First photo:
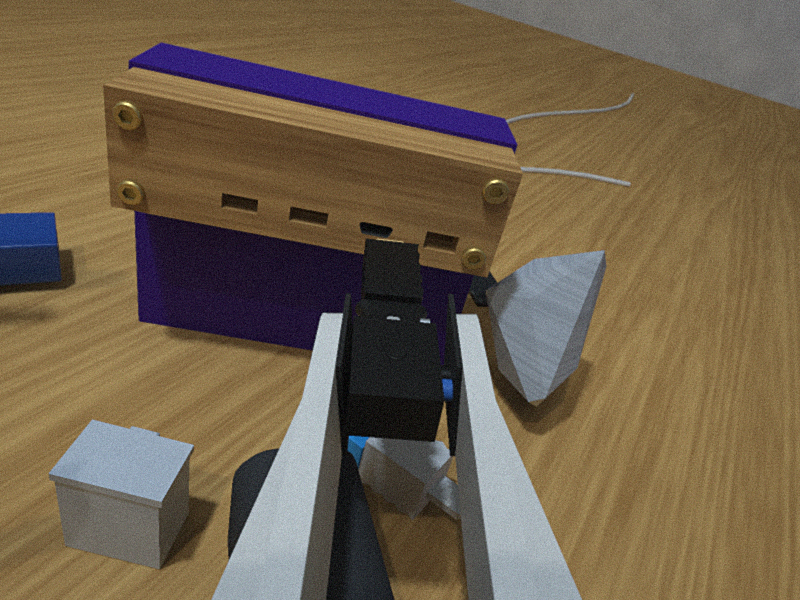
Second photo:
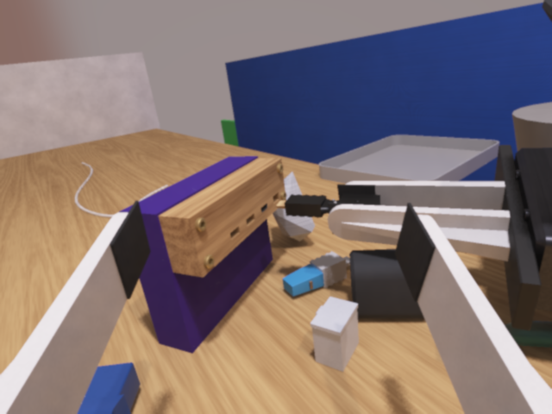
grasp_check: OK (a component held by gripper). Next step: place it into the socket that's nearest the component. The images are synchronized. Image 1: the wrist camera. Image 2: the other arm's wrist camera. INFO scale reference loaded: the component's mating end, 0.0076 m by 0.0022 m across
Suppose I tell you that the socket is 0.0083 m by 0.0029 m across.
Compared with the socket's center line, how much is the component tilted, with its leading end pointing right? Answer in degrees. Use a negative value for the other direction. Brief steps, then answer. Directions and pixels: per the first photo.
Leading end at x=389, y=243
50 mm back along its center line: x=392, y=379
If it were straight, that would be at x=384, y=377
The difference has a component of 8.4 px right
At about 5.65 px/mm, that's 8.4 / 5.65 = 1.5 mm
Its tail end leans asin(1.5 / 50) = 2° that way, so its leading end points left
Answer: -2

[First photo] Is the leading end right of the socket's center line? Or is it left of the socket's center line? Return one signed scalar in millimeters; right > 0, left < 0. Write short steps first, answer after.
Leading end at x=389, y=243, socket at x=375, y=230
Gap along the axis ≈ 8.2 mm
Pushed straight in, it lands at x=390, y=228
Its miss has a component of 14.5 px right
Scale that way ≈ 3.86 px/mm
Offset = 14.5 / 3.86 = 3.8 mm
Answer: 3.8

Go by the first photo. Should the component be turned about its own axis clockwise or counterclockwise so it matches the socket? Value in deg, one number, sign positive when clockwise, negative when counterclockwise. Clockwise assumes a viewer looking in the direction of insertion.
4

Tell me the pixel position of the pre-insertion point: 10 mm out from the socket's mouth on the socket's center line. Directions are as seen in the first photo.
x=374, y=248

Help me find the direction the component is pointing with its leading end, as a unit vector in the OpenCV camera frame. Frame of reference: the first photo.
[-0.03, -0.56, 0.83]

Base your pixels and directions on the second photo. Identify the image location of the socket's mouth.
x=264, y=208

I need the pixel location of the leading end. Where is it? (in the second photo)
x=278, y=204

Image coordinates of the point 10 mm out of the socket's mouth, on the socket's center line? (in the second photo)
x=278, y=208

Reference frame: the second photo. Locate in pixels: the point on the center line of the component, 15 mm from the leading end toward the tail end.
x=301, y=205

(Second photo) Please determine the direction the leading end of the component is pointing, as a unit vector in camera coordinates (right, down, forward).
[-0.91, -0.04, 0.42]

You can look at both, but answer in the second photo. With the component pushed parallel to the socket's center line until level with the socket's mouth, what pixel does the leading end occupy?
x=266, y=203

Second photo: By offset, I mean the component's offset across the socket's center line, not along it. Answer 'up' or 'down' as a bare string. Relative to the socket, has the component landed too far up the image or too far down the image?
up

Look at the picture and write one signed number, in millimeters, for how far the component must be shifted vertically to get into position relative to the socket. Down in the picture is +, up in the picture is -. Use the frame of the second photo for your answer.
+2.7 mm
